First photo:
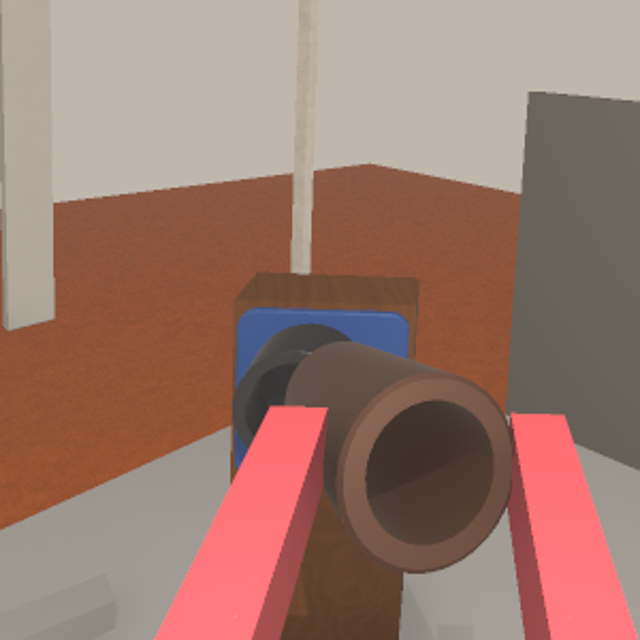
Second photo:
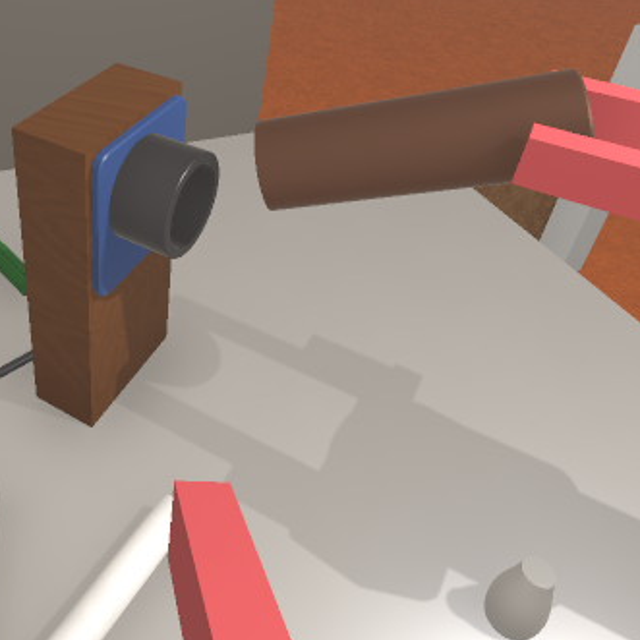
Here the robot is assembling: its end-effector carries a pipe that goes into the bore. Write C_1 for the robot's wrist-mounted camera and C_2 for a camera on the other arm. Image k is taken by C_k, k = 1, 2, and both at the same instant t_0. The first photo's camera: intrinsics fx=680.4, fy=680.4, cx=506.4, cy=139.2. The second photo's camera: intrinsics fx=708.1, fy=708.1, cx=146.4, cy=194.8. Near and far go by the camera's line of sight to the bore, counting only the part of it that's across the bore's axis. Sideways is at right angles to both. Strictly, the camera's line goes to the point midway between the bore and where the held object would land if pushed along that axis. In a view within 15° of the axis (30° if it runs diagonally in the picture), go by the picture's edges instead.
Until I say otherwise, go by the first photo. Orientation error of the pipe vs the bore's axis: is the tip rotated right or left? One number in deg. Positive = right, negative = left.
-10
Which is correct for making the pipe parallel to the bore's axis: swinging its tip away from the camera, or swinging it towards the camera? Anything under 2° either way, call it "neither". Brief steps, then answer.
Tip at (341, 396)
50 mm back along its center line: (368, 418)
If it were straight, that would be at (314, 483)
The difference has a component of 66.3 px towards the camera
At about 3.25 px/mm, that's 66.3 / 3.25 = 20.4 mm
Its rear end leans asin(20.4 / 50) = 24° that way, so its tip points away from the camera
Final answer: Towards
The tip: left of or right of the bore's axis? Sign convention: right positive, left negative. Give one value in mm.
14.0
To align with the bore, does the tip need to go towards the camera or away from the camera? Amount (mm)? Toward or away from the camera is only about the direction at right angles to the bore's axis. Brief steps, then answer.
The first photo: tip at (341, 396), bore at (296, 410)
The second photo: tip at (266, 165), bore at (193, 206)
Let g be the gap along the axis, d the offset away from the first photo's camera, and s the offset to the right in the first photo
s ≈ 14.0 mm
In the first photo it looks -9.1 mm out along the axis: 0.51 g + 0.86 d - 0.04 s = -9.1
In the second photo it looks 22.8 mm out along the axis: 0.93 g + 0.13 d + 0.33 s = 22.8
Solving: g = 22.8 mm, d = -23.5 mm
Final answer: Away, 23.5 mm
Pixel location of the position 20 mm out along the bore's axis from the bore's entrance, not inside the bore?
(284, 439)
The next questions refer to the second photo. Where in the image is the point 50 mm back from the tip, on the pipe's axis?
(389, 148)
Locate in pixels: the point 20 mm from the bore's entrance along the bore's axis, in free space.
(235, 221)
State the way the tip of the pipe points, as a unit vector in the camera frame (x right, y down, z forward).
[-0.92, 0.12, 0.37]
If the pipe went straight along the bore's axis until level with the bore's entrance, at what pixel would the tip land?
(218, 149)
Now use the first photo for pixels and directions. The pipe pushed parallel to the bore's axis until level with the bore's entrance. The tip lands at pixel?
(349, 367)
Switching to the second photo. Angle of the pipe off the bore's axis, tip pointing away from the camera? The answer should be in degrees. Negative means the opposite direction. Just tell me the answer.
-2
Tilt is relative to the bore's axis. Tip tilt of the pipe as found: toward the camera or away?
As found, the tip is tilted 2° toward the camera.
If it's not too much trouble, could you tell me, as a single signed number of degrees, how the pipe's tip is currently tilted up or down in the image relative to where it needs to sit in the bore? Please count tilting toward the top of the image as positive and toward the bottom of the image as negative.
-26°
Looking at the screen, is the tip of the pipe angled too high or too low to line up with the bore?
Too low
